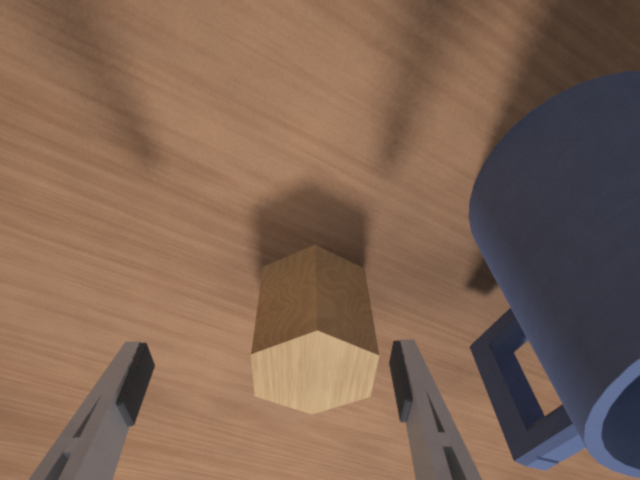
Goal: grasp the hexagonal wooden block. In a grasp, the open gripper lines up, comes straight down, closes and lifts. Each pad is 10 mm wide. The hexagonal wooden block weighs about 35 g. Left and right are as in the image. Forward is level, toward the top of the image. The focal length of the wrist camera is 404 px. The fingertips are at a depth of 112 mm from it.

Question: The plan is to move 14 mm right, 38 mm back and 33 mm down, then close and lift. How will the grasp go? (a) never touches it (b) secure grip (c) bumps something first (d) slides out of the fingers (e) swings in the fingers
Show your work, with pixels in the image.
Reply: Open fingertips: (236, 343) and (401, 341)
Their height above the table: 16 mm
Way in: clear.
The fingers overlap it by 25 mm from their tips.
Width at the pads: 40 mm
Once gripped, the pads press on it head-on.
Weight: about 35 g
Center of mass: (313, 328), 14 mm horizontally from the middle of where it's gripped
The pads can hold that.
Answer: b

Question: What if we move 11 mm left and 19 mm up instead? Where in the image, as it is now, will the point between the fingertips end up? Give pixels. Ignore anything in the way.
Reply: (220, 418)

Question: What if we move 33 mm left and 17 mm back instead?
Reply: (166, 389)
